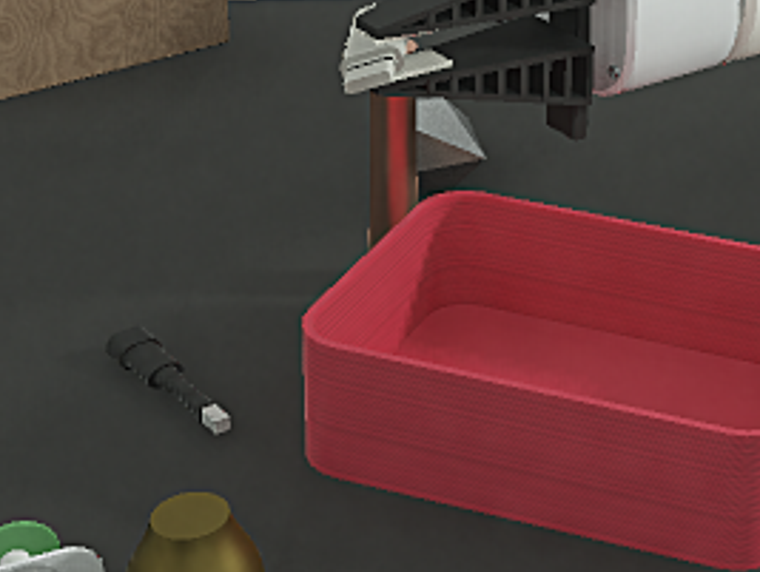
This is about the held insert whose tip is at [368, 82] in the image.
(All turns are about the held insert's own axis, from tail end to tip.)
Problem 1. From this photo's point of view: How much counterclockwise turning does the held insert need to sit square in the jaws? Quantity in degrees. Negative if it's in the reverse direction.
-19
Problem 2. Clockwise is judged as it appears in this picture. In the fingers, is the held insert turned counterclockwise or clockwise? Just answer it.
Counterclockwise
